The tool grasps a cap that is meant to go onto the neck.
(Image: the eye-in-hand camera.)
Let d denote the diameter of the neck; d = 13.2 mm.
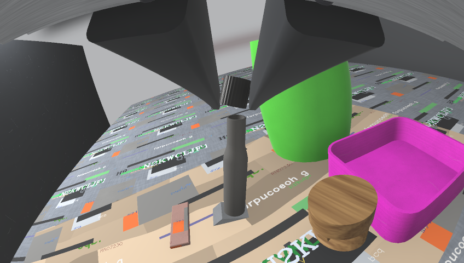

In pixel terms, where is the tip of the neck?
[236, 117]

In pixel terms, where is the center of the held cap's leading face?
[232, 105]

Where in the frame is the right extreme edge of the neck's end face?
[246, 117]

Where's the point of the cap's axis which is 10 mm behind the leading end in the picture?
[235, 91]

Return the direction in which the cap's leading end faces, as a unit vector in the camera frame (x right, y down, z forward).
[-0.21, 0.96, 0.18]

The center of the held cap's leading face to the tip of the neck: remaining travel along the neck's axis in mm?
7 mm

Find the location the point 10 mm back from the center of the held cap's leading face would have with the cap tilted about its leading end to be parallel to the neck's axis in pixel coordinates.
[232, 91]

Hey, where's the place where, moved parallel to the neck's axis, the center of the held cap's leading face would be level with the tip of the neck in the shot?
[232, 115]

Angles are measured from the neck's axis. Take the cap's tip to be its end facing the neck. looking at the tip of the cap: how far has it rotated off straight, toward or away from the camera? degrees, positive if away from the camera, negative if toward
-11°

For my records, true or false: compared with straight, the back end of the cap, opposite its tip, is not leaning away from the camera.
False

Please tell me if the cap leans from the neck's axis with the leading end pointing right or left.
Left

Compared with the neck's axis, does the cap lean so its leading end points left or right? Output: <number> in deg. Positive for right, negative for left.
-11

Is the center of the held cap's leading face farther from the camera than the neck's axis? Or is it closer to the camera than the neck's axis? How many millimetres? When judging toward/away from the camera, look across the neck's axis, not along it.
Hard to tell from this view: somewhere between 3 mm closer and 7 mm farther. A closer look or another angle would help.
